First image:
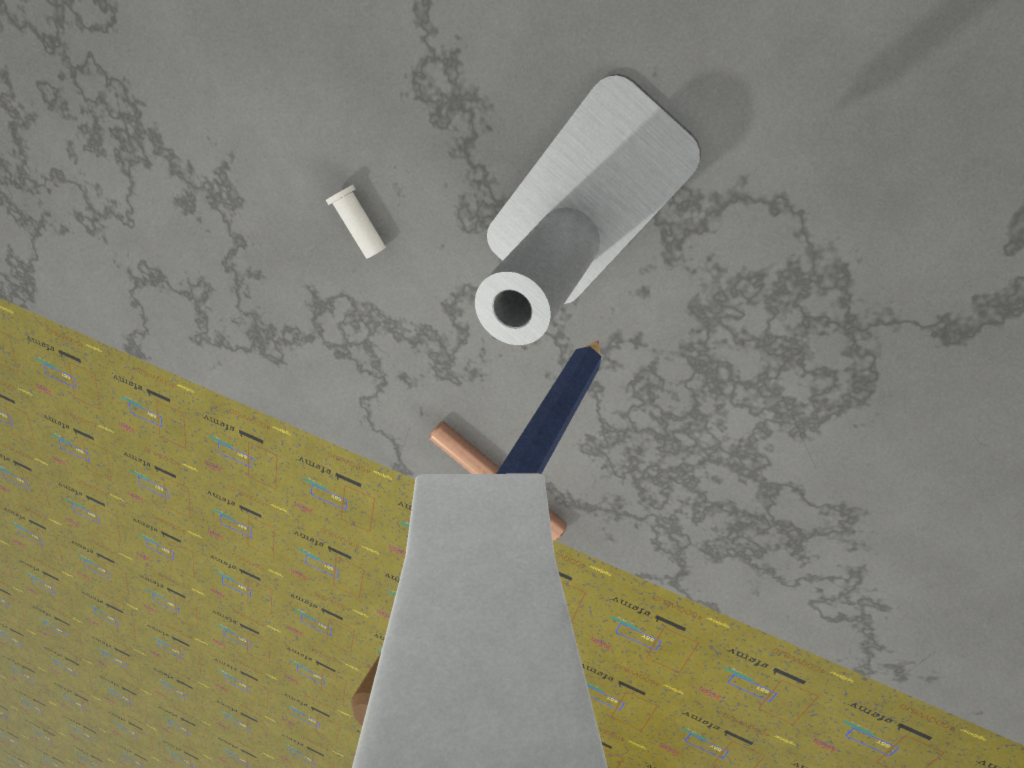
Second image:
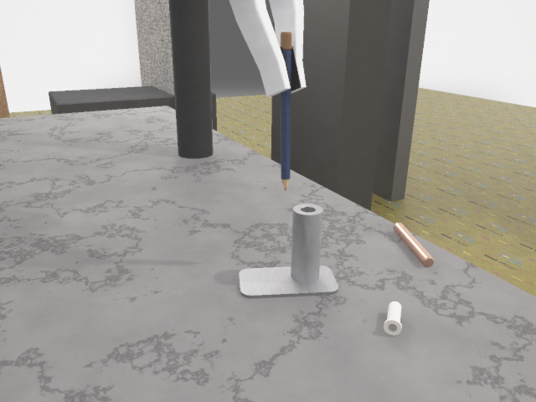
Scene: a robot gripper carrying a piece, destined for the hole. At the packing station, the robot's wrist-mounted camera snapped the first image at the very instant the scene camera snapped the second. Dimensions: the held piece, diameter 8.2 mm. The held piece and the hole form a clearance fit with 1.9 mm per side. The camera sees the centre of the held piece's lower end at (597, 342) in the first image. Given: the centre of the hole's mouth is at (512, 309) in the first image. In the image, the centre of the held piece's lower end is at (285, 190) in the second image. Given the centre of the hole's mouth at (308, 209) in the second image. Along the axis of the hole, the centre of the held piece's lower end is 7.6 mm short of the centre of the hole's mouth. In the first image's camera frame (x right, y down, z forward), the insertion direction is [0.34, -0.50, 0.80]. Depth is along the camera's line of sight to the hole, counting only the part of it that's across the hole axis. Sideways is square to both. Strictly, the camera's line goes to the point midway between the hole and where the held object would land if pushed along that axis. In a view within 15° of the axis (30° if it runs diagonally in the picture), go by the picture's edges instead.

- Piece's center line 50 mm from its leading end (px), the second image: (285, 131)
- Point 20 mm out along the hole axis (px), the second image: (309, 185)

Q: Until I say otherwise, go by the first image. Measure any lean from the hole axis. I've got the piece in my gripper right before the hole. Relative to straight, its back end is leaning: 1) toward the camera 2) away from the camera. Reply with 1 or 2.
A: 1

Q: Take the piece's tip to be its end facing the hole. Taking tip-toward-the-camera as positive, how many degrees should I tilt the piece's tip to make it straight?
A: 2 degrees
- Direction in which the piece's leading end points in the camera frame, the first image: [0.35, -0.47, 0.82]
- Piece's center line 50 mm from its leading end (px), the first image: (541, 436)
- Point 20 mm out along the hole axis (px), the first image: (487, 340)

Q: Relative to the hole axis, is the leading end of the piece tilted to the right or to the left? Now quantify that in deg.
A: Right, 2°

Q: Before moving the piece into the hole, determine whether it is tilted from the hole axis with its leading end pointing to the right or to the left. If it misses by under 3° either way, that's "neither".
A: neither
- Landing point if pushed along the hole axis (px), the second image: (285, 199)
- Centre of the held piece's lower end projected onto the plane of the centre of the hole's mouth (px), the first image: (604, 329)

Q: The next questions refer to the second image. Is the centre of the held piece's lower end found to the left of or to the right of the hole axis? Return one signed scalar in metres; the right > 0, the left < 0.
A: -0.0188

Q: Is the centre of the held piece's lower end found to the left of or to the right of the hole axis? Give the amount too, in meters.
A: Left, 0.0188 m
